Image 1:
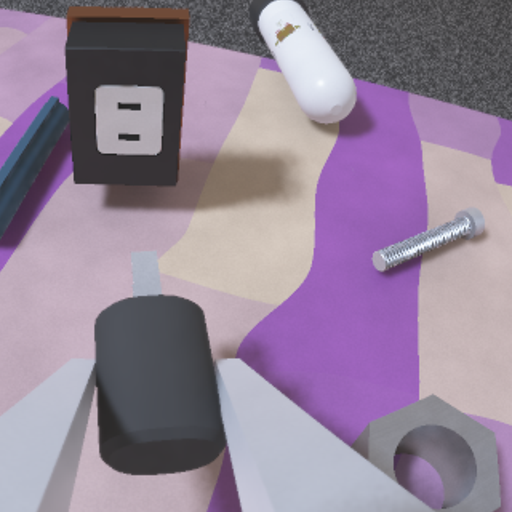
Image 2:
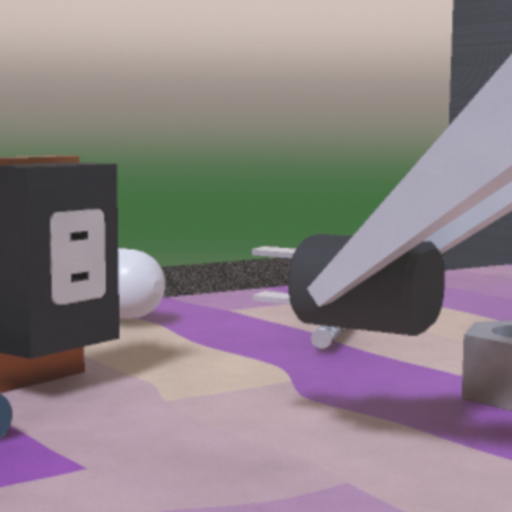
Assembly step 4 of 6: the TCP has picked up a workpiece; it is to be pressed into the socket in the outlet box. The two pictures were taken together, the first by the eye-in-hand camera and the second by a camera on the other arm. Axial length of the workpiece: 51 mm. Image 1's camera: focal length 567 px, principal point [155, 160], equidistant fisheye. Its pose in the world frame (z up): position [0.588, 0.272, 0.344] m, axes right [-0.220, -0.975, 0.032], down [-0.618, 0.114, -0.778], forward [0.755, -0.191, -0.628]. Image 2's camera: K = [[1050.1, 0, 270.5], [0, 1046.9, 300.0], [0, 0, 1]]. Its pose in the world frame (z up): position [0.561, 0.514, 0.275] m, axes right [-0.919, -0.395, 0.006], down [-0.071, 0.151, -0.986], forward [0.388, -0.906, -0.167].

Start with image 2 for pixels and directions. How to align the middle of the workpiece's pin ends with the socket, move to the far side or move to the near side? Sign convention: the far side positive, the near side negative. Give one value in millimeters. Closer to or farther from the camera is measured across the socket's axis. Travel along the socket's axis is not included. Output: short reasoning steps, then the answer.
Image 2: tip at [257, 273], socket at [79, 256]
Image 1: tip at [143, 268], socket at [129, 122]
Let g be the gap along the axis, d the offset away from image 2's camera, and s the offset downward in image 2
s ≈ -0.8 mm
In image 2 it looks 48.6 mm out along the axis: 0.7 g + 0.72 d = 48.6
In image 1 it looks 6.0 mm across the axis (right is positive): 0.99 d - 0.13 s = 6.0
Solving: g = 63.3 mm, d = 6.0 mm
=> -6.0

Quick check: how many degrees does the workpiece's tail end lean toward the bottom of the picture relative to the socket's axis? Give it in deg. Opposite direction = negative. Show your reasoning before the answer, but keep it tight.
Tip at [257, 273]
50 mm back along its center line: [425, 288]
If it were straight, that would be at [417, 290]
The difference has a component of 3.0 px toward the top of the picture
At about 3.97 px/mm, that's 3.0 / 3.97 = 0.8 mm
Its tail end leans asin(0.8 / 50) = 1° that way, so its tip points toward the bottom of the picture
=> -1

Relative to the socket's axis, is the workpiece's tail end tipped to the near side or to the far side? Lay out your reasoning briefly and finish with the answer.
Tip at [257, 273]
50 mm back along its center line: [425, 288]
If it were straight, that would be at [417, 290]
The difference has a component of 8.4 px to the far side
At about 1.84 px/mm, that's 8.4 / 1.84 = 4.6 mm
Its tail end leans asin(4.6 / 50) = 5° that way, so its tip points to the near side
=> far side

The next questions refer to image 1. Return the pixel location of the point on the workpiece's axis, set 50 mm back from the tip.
[164, 454]

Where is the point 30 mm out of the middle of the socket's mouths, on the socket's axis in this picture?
[125, 180]

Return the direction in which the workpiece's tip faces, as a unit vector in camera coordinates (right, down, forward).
[-0.09, -0.63, 0.77]

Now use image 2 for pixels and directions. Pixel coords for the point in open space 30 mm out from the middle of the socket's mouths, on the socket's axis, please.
[152, 264]

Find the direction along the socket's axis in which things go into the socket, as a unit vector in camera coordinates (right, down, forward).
[-0.81, -0.10, 0.58]

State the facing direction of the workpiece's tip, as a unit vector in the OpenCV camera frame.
[-0.86, -0.09, 0.50]

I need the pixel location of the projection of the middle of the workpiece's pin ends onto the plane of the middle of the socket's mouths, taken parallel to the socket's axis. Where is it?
[93, 255]

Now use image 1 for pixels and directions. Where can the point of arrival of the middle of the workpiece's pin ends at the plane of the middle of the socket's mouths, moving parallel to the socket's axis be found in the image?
[146, 123]

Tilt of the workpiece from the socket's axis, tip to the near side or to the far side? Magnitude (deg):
0°
